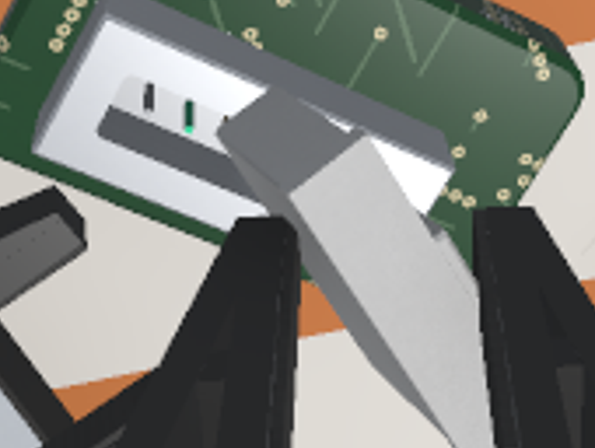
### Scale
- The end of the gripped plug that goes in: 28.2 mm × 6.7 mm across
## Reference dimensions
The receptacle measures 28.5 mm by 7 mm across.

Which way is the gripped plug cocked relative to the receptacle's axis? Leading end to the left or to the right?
left

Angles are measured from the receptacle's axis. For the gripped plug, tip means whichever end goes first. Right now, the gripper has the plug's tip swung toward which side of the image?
Left

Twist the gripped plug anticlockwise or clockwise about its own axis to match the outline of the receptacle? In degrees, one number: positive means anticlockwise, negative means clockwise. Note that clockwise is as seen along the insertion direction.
32

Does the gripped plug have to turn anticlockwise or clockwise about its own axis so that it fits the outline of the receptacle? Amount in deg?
32 degrees anticlockwise

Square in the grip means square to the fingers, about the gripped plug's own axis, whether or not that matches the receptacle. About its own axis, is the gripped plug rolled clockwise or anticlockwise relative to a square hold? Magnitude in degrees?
29 degrees anticlockwise

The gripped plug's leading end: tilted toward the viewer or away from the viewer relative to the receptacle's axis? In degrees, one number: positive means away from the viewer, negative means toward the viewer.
8

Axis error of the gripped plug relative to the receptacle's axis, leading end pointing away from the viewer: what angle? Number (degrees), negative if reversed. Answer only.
8
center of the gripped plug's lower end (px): x=326, y=230
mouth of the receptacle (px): x=249, y=163
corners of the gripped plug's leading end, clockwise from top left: x=211, y=130, x=276, y=81, x=429, y=320, x=372, y=368
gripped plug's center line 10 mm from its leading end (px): x=374, y=270
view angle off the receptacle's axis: 28 degrees
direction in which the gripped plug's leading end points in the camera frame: [-0.44, -0.18, 0.88]
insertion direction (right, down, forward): [-0.14, -0.36, 0.92]
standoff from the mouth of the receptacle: 14 mm
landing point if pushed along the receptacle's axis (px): x=313, y=156
